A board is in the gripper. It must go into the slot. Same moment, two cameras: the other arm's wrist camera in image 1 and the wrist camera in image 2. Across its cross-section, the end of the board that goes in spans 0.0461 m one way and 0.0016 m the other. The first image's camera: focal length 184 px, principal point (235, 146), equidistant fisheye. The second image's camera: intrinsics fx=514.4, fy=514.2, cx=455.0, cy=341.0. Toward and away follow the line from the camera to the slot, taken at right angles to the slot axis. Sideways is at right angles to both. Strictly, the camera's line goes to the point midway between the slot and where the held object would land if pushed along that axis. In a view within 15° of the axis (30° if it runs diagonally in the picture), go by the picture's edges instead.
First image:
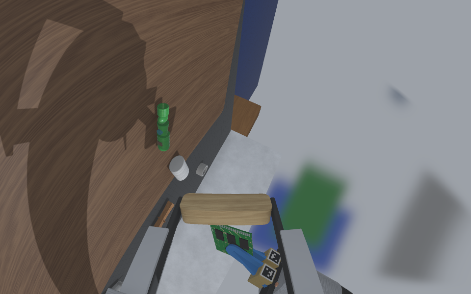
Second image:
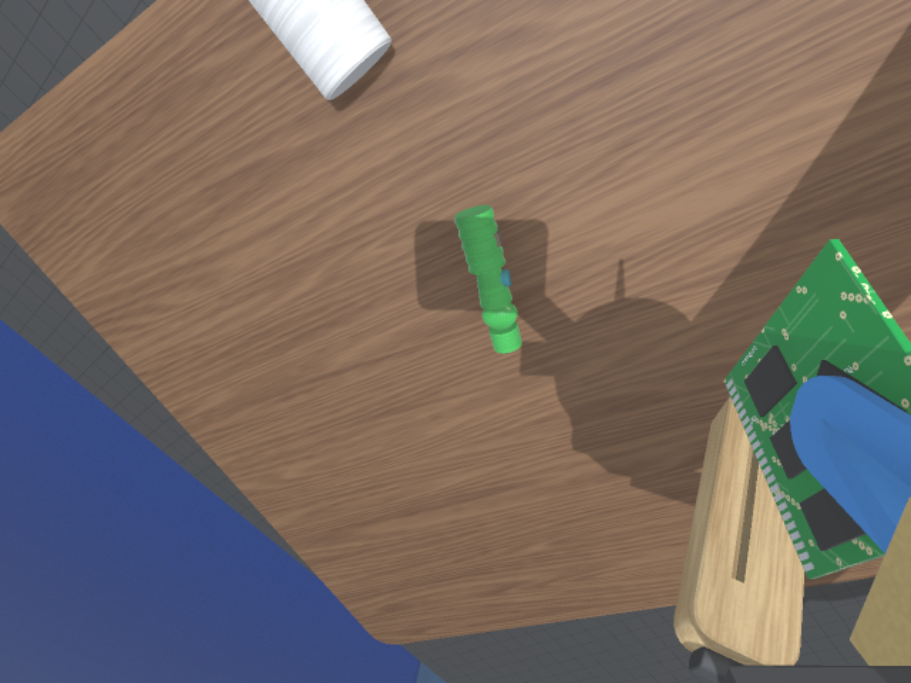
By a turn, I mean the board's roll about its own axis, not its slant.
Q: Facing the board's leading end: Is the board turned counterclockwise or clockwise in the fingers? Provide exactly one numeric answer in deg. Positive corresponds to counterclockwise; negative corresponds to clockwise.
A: -5
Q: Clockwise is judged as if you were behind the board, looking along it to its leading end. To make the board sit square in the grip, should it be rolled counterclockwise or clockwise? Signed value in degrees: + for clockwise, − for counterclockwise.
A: 5
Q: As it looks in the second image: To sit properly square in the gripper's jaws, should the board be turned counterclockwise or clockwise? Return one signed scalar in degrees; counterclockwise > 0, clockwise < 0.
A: -5
